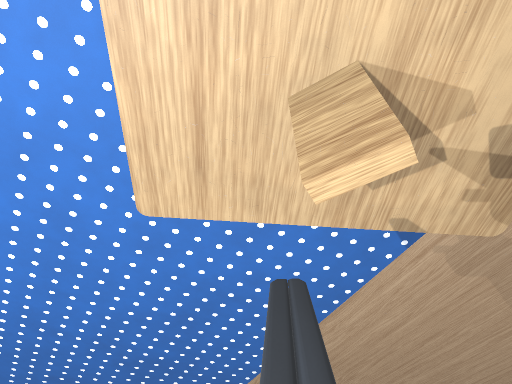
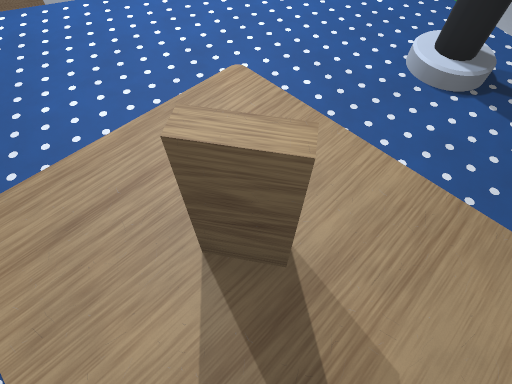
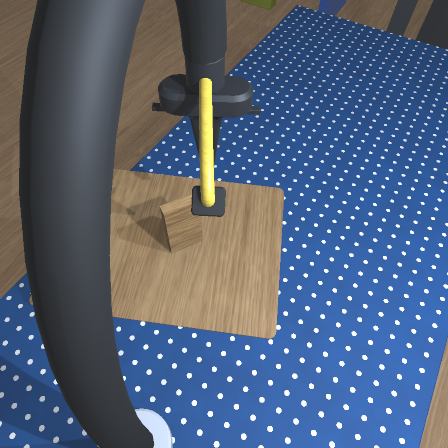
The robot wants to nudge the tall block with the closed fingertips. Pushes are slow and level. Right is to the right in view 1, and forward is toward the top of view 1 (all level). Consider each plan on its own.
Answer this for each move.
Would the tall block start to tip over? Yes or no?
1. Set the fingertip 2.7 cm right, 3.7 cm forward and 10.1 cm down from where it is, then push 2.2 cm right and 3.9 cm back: Yes
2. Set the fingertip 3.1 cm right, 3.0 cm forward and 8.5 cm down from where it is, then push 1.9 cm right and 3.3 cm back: Yes
